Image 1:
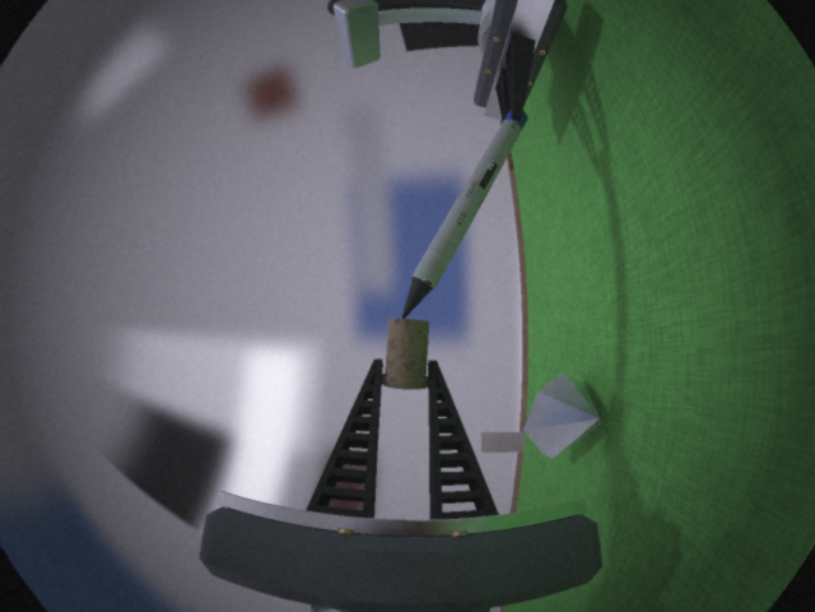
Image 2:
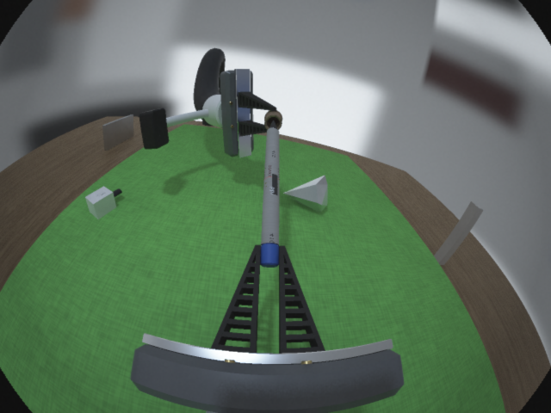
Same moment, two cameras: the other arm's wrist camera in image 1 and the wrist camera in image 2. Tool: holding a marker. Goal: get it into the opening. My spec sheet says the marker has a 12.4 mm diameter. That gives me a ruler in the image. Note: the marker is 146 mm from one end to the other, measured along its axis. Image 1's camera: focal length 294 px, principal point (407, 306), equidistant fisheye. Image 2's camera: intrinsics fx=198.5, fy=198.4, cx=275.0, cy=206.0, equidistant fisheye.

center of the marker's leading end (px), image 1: (402, 318)
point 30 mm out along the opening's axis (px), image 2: (273, 130)
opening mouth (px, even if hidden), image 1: (409, 320)
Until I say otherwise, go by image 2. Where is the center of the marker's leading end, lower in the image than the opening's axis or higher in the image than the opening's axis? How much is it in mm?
3 mm higher
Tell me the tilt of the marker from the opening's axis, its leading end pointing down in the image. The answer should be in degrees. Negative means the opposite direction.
-26
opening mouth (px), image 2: (273, 123)
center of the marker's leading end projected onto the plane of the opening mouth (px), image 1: (402, 320)
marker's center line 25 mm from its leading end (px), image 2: (272, 136)
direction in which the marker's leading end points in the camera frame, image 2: [0.01, -0.88, 0.47]
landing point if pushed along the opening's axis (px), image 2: (273, 120)
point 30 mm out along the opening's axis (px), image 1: (412, 257)
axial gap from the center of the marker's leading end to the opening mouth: 1 mm
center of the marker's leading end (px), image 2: (273, 120)
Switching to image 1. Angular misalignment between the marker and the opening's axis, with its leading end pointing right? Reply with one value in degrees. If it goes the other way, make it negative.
-26
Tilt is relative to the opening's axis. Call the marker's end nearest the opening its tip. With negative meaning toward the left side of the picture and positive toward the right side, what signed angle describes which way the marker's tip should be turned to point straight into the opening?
+26°
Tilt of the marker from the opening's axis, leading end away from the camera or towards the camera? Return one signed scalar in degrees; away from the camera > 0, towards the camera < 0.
0
